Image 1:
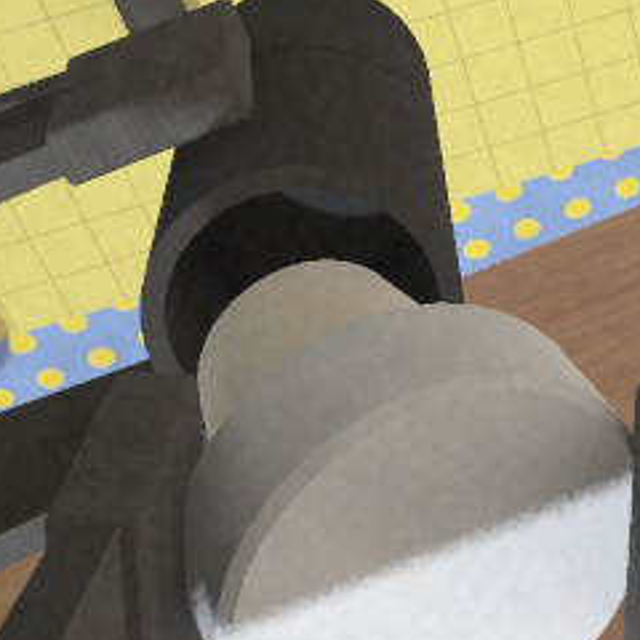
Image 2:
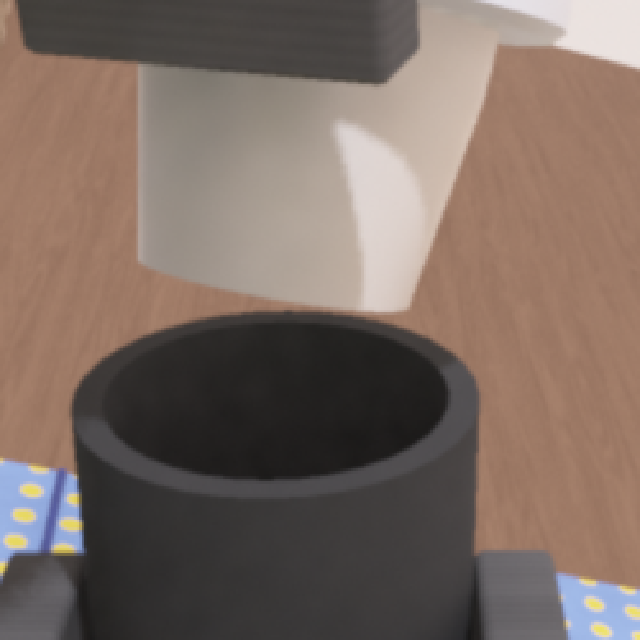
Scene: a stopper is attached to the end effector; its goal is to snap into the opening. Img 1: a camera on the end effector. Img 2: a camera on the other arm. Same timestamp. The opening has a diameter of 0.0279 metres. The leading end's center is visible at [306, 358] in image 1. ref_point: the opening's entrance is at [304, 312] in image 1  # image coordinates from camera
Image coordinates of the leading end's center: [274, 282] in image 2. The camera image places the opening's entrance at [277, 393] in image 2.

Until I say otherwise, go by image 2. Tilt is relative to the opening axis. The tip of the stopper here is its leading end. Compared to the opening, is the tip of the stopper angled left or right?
Left.
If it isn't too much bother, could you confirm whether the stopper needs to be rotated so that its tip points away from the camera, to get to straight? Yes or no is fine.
Yes
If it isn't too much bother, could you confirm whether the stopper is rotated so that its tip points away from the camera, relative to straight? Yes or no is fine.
No
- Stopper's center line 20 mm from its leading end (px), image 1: [381, 476]
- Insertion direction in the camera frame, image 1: [-0.14, -0.36, 0.92]
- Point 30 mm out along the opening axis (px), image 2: [267, 26]
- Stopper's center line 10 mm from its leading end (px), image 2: [297, 156]
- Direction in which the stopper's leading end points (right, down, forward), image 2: [-0.19, 0.98, 0.11]
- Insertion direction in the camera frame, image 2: [-0.02, 0.91, 0.41]
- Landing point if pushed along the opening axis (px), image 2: [277, 390]
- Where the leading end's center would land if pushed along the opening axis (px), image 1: [308, 311]
